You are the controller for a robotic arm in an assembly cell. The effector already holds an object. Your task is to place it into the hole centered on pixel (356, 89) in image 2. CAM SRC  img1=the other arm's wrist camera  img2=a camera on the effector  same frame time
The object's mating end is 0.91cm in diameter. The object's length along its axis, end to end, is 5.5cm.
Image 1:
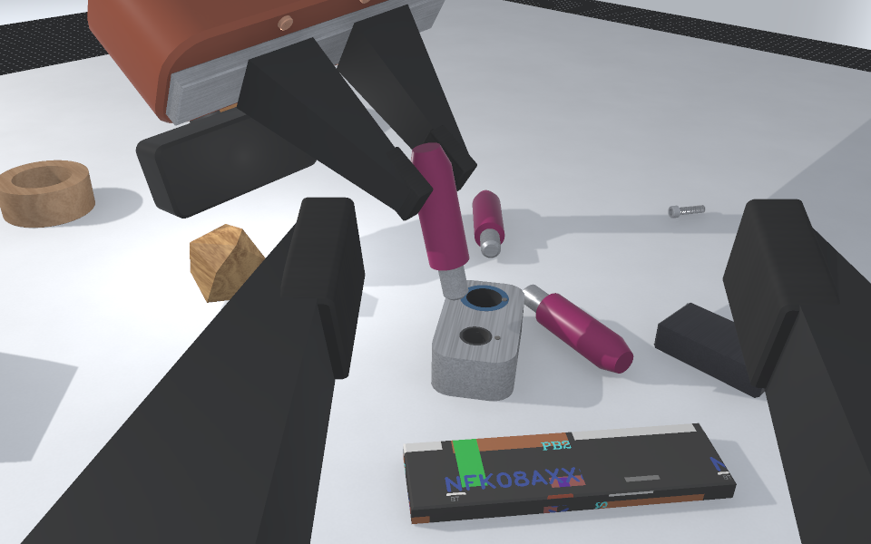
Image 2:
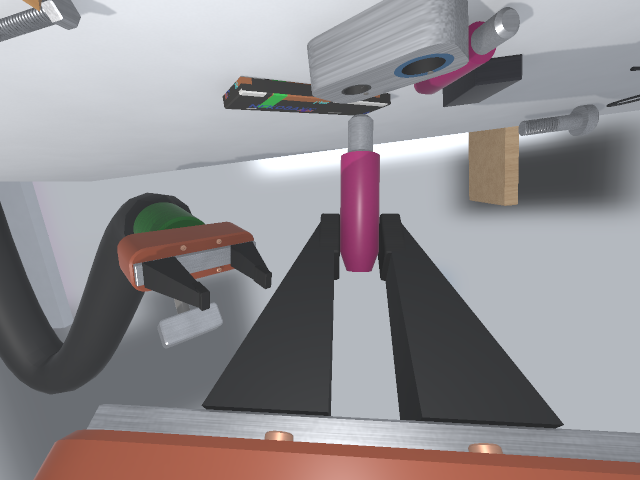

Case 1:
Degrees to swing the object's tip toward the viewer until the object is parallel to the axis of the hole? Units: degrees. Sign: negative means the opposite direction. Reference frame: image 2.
+11

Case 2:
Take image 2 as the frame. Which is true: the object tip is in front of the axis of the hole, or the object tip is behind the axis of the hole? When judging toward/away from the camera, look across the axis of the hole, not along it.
in front

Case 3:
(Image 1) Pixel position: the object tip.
[456, 295]

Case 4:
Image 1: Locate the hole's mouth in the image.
[475, 335]

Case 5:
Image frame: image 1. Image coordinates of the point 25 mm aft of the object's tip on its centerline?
[443, 232]

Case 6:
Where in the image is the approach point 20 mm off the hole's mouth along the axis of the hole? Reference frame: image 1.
[478, 287]

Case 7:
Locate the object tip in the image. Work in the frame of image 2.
[360, 117]

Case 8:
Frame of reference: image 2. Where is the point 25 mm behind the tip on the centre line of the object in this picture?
[359, 187]

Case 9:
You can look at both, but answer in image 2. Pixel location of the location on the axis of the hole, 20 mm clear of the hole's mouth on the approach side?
[360, 143]

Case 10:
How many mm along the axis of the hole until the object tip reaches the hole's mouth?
12.3 mm

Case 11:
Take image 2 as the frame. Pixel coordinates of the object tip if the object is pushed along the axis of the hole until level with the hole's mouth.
[357, 81]

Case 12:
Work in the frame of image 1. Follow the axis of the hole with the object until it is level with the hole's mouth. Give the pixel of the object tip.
[455, 324]
